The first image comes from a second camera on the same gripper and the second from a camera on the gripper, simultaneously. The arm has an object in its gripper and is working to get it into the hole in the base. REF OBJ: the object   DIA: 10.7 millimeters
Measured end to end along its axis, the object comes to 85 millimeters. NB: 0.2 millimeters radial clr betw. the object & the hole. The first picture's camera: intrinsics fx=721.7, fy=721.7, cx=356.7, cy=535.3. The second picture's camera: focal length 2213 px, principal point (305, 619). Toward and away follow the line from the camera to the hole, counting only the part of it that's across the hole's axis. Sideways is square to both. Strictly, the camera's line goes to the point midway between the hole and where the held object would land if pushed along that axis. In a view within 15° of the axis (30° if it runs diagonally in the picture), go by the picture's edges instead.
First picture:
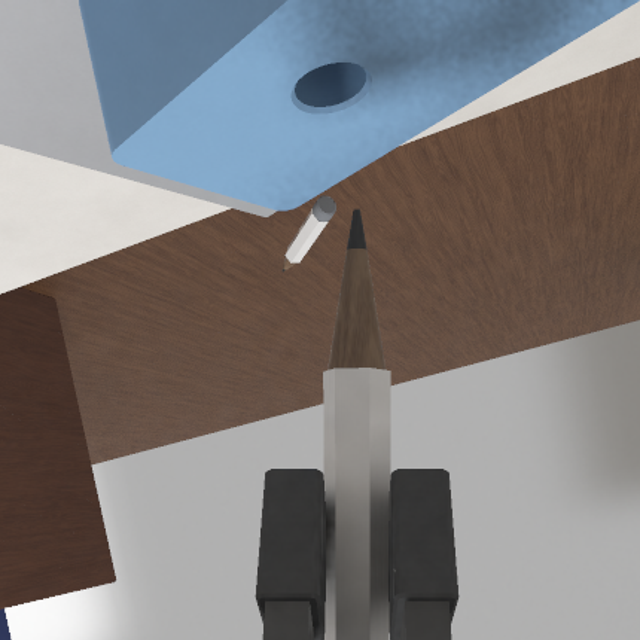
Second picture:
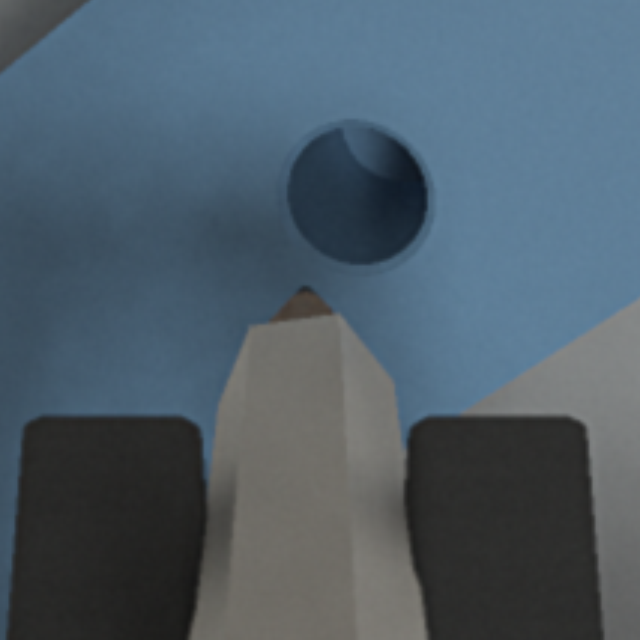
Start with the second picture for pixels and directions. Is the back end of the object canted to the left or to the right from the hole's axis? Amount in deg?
7° right
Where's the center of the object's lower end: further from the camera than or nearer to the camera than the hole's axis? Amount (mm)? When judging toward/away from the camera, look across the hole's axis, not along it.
0.8 mm further
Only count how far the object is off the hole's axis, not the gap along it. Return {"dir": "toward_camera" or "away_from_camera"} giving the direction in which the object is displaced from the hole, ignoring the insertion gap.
{"dir": "away_from_camera"}
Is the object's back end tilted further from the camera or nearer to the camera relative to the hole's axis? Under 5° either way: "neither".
Nearer
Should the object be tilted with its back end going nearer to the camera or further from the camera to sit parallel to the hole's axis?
Further
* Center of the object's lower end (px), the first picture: (356, 210)
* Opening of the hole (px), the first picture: (331, 89)
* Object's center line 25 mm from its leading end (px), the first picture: (356, 377)
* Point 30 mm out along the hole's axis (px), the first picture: (371, 283)
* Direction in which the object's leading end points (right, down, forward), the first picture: [0.00, -0.99, -0.12]
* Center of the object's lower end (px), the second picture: (305, 293)
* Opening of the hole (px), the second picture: (355, 199)
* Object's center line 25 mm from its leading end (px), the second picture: (305, 397)
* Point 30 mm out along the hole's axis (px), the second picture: (271, 336)
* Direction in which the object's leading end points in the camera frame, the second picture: [0.00, -0.39, 0.92]
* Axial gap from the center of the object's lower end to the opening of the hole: 19.0 mm
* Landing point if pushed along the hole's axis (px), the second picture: (355, 210)
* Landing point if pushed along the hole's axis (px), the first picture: (331, 86)
